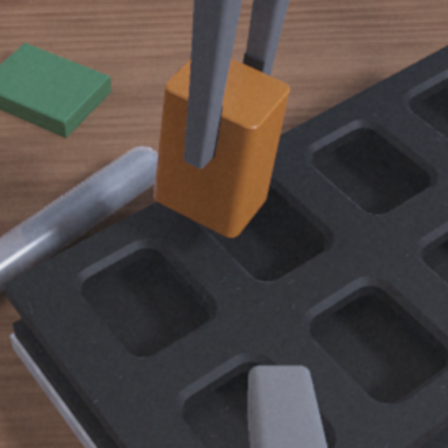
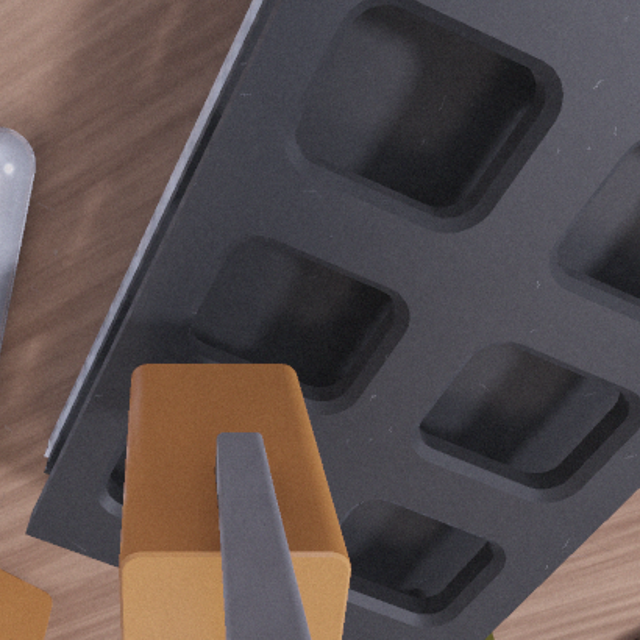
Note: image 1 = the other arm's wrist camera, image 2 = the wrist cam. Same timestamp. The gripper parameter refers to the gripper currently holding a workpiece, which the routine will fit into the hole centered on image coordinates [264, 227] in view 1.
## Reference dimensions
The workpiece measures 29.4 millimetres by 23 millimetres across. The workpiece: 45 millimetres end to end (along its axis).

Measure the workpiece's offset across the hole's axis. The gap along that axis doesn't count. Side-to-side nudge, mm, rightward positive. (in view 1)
17.1 mm

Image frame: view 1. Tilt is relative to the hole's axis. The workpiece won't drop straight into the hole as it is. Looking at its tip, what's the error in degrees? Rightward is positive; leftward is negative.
-6°

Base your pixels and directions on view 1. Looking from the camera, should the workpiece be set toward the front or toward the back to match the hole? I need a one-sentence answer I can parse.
It should be set toward the back.

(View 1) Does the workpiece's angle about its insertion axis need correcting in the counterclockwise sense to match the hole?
No.
